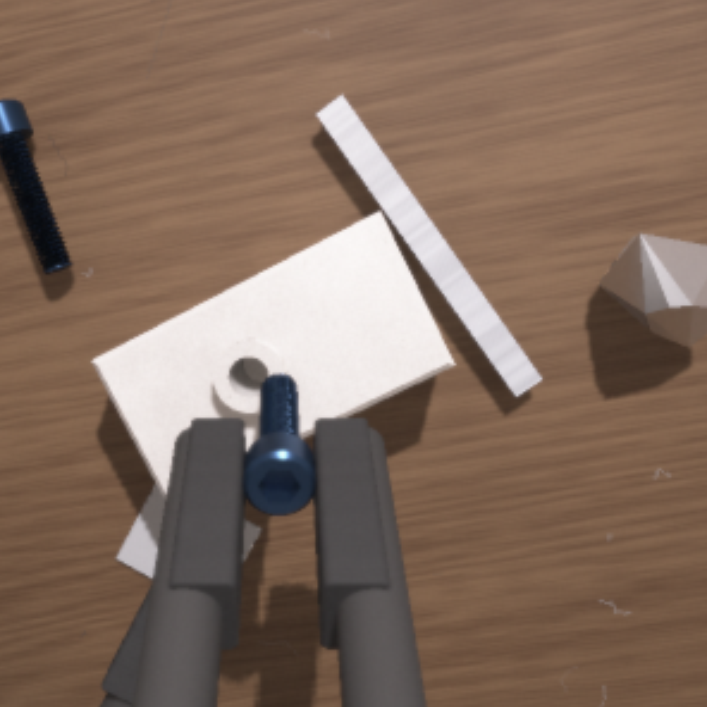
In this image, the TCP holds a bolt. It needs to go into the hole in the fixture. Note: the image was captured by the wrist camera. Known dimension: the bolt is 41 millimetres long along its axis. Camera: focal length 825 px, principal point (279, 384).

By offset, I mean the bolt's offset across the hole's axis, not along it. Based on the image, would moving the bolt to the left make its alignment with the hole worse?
No
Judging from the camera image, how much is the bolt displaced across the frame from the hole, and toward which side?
7 mm toward the right
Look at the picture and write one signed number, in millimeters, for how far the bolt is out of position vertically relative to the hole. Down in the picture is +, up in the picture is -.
+2 mm
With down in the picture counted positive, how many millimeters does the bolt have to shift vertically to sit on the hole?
-2 mm
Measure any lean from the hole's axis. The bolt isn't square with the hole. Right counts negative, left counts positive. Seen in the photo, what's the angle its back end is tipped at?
-5°
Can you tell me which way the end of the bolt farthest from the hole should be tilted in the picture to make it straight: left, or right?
Left
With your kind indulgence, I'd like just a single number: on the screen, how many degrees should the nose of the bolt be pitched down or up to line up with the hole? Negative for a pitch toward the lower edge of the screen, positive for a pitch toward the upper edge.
-14°
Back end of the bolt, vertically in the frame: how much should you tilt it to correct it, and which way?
14°, up
